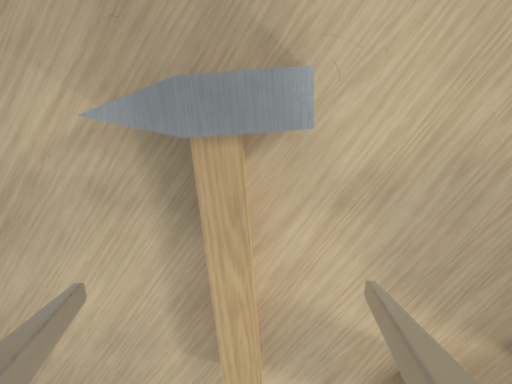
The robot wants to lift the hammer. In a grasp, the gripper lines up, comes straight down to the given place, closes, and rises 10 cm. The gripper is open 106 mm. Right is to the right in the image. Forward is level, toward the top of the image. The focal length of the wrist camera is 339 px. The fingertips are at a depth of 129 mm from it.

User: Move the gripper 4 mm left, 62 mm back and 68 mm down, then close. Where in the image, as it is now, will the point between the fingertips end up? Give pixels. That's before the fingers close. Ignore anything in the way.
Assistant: (229, 305)

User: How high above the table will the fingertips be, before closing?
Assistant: 7 mm

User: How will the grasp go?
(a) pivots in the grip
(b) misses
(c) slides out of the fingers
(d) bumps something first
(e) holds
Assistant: a

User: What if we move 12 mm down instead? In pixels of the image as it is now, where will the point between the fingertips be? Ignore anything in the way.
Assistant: (228, 270)

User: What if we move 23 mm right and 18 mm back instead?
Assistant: (284, 326)

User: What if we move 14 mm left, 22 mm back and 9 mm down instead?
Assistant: (196, 318)

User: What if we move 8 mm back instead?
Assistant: (226, 306)

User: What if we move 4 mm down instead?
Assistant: (226, 282)

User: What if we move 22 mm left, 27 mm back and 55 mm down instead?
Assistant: (195, 269)

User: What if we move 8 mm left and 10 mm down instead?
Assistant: (207, 274)
